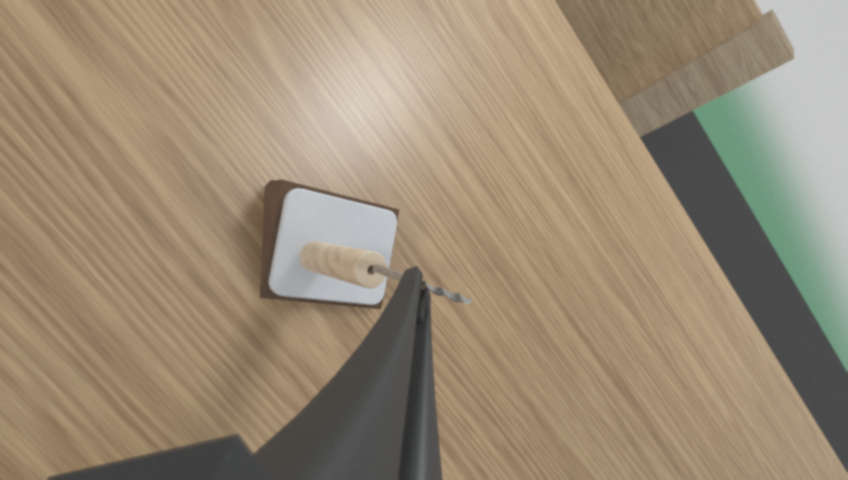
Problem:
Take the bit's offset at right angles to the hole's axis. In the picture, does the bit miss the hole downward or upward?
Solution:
It misses upward in the picture.

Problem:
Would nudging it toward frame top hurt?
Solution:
Yes

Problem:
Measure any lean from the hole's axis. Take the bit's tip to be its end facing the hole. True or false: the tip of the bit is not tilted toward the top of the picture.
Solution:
False

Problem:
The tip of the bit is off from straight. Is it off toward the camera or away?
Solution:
toward

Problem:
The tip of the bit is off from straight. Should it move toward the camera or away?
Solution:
away

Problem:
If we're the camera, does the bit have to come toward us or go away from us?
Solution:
away from us

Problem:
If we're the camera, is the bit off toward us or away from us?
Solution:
toward us

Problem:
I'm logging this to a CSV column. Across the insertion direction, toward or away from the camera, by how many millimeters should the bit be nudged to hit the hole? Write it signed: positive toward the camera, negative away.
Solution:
-1.8
